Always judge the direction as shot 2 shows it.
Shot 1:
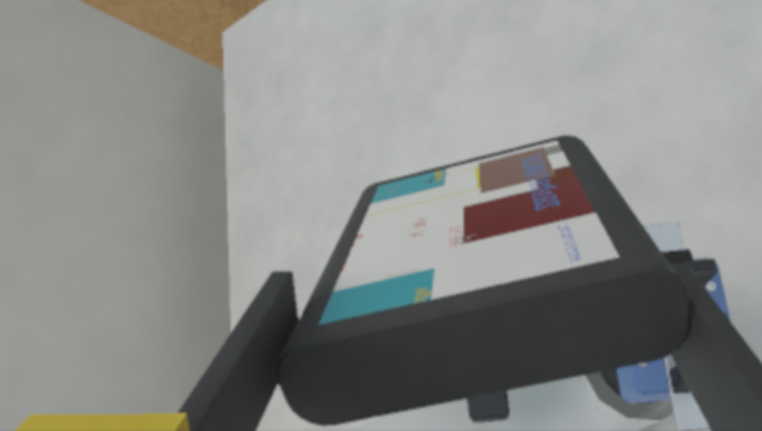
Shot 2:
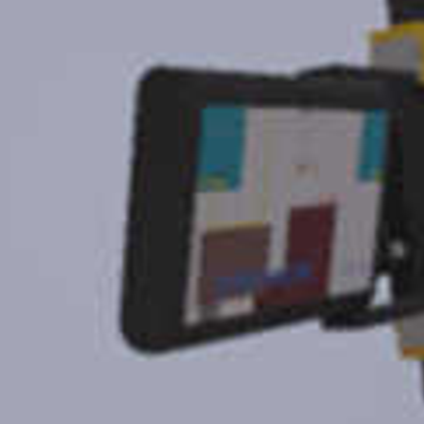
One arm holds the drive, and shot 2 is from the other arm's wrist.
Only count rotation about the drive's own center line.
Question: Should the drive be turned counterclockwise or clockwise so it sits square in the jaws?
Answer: counterclockwise

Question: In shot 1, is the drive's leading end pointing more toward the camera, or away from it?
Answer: away
